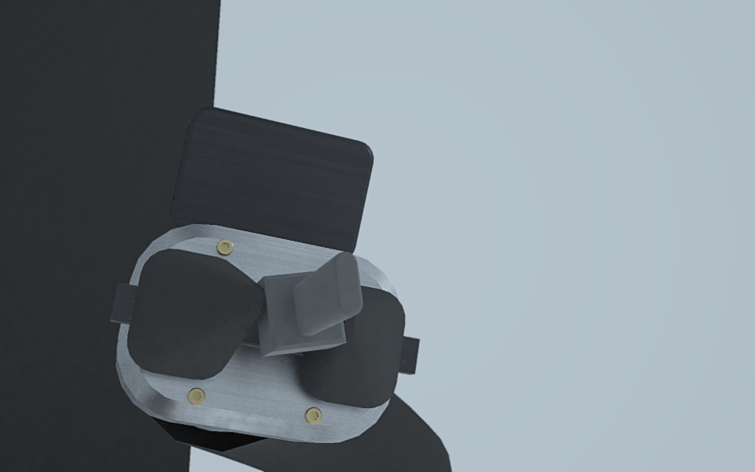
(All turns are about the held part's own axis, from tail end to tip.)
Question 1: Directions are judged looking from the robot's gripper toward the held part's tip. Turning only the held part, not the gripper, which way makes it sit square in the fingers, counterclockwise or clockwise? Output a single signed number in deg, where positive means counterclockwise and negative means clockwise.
16.9

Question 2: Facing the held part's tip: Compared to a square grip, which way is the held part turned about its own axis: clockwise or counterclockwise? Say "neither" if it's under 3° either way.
Counterclockwise

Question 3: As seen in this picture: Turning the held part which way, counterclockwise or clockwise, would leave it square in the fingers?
Clockwise

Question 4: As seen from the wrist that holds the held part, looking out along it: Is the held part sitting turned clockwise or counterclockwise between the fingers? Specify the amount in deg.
Clockwise, 16.9°
